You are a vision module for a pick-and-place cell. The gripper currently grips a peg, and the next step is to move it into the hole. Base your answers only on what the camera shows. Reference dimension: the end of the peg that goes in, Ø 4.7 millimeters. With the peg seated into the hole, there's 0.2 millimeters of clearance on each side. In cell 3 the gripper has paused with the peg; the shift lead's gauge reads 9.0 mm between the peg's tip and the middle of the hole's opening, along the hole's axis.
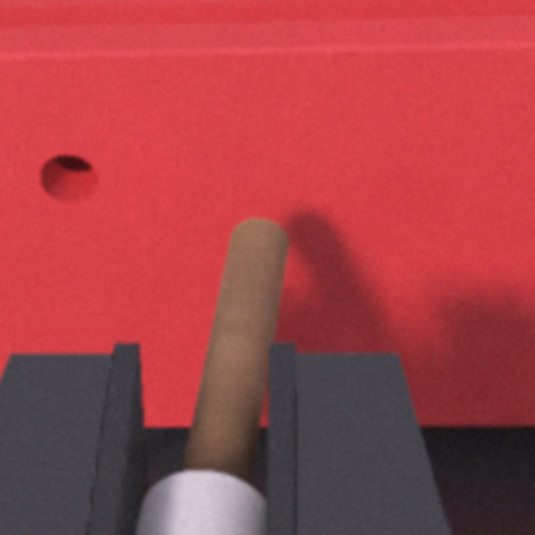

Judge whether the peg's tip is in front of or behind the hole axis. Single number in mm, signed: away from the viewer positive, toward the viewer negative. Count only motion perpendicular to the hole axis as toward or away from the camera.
-3.9
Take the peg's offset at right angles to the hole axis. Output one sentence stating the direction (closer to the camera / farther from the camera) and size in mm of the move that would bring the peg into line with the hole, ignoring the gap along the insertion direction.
Move it 3.9 mm farther from the camera.
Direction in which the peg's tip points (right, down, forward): [0.11, -0.46, 0.88]
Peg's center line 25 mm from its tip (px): x=217, y=472
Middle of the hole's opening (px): x=68, y=179
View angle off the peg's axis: 38°
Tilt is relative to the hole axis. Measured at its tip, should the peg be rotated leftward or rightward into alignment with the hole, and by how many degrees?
Leftward, 3°
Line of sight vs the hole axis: 36°
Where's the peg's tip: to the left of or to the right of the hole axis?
Right
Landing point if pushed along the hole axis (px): x=266, y=177
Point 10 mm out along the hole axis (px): x=48, y=251
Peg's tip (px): x=259, y=242
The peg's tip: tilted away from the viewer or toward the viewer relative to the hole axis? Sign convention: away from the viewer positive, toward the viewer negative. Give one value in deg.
-1
